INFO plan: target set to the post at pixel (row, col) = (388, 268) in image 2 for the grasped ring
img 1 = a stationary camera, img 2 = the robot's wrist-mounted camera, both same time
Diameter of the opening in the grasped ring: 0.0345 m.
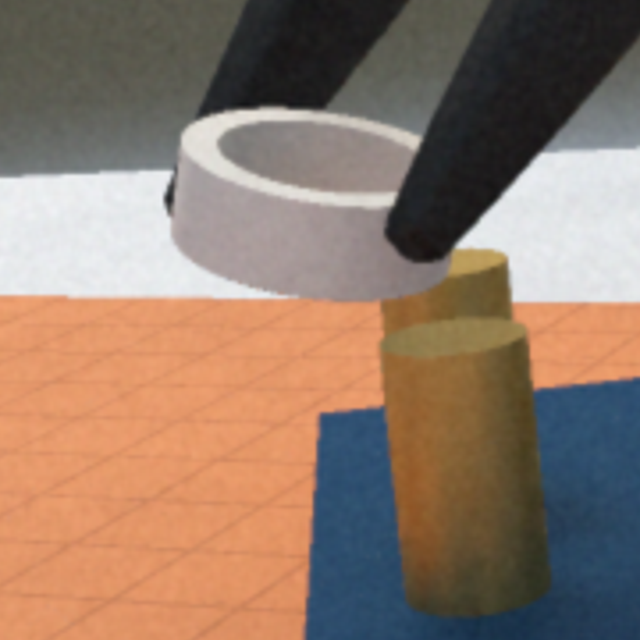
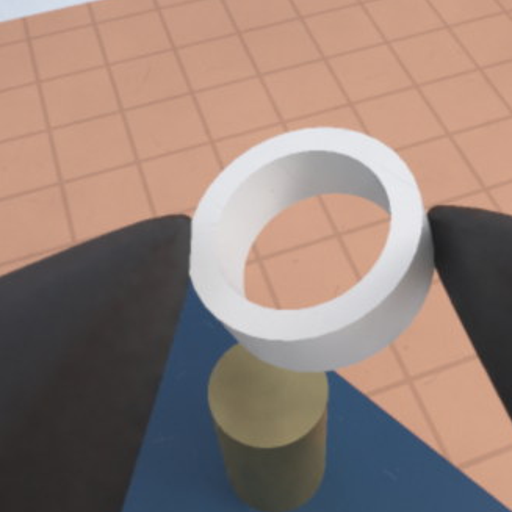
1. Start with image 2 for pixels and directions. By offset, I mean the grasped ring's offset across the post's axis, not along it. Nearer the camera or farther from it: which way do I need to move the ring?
Nearer the camera.
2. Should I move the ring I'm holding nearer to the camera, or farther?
I should move it nearer.
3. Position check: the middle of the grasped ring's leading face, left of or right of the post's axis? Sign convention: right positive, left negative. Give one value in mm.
12
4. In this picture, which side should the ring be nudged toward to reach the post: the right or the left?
It should be nudged toward the left.
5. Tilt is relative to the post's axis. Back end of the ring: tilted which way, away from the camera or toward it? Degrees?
Toward the camera, 4°
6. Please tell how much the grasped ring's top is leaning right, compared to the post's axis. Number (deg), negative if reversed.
-16
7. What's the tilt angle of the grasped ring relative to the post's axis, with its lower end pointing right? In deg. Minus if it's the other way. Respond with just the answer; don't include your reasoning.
16
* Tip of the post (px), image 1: [453, 336]
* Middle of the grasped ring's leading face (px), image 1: [311, 247]
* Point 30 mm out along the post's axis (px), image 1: [435, 160]
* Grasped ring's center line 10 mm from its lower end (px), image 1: [319, 190]
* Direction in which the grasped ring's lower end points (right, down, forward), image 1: [-0.18, 0.94, 0.30]
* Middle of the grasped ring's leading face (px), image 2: [322, 264]
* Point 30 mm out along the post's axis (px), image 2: [260, 317]
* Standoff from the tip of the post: 18 mm
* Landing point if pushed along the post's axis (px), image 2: [321, 310]
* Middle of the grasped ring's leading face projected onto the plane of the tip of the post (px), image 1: [323, 356]
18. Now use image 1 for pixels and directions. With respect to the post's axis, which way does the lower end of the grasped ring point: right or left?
Left
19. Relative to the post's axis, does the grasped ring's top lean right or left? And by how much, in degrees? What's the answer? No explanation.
14° right
